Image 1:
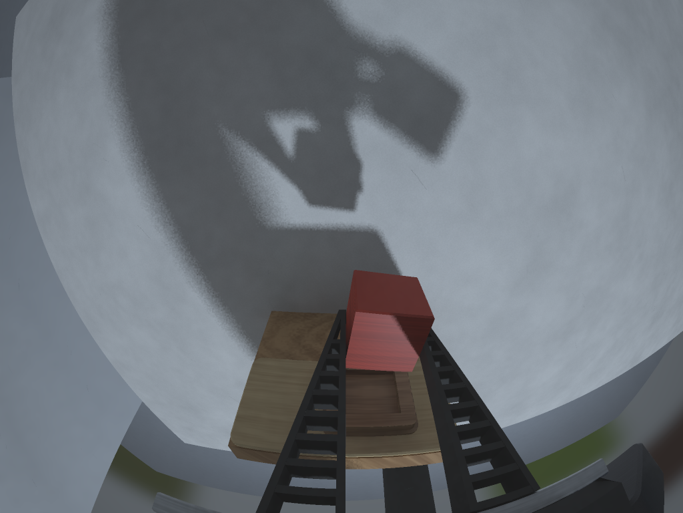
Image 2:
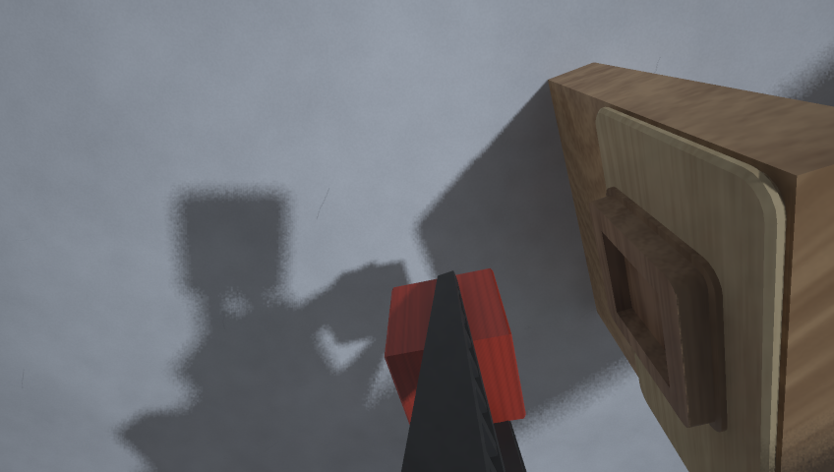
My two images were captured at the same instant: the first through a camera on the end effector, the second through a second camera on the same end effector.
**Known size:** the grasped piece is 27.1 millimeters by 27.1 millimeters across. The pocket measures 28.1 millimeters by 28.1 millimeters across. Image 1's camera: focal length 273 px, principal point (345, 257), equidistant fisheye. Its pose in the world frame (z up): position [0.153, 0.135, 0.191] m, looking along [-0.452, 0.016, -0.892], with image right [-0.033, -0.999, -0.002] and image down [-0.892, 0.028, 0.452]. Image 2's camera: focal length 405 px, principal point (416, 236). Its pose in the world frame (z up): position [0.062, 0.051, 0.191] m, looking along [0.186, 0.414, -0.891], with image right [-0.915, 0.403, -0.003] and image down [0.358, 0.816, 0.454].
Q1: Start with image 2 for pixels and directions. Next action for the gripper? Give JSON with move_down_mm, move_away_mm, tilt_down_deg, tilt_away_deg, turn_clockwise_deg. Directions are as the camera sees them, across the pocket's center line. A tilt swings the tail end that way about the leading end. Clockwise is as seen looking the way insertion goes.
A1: {"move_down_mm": 0.1, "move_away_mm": -0.4, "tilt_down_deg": 5, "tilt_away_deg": 4, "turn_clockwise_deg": 0}
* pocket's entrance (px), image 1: (369, 390)
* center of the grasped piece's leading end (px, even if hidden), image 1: (375, 347)
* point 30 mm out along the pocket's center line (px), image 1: (375, 350)
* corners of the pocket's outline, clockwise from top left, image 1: (341, 369), (394, 369), (401, 412), (341, 414)
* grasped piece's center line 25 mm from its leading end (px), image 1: (389, 299)
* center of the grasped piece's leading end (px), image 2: (508, 338)
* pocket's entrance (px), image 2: (633, 304)
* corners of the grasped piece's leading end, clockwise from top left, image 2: (492, 270), (511, 334), (525, 414), (506, 341)
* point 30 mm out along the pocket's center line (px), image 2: (514, 337)
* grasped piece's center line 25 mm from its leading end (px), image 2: (415, 355)
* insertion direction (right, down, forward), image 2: [0.94, -0.31, -0.16]
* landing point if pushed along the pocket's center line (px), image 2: (632, 304)
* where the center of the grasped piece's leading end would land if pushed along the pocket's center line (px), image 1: (369, 390)
